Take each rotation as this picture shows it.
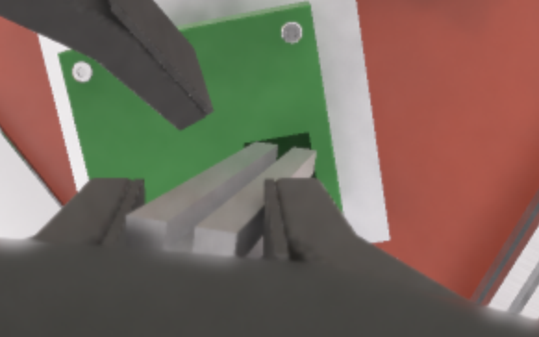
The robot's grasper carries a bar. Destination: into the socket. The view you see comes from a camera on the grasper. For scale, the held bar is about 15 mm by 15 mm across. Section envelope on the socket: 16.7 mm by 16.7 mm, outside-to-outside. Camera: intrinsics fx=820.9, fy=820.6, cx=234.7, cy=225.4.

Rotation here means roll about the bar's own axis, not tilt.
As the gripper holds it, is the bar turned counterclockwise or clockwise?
Clockwise
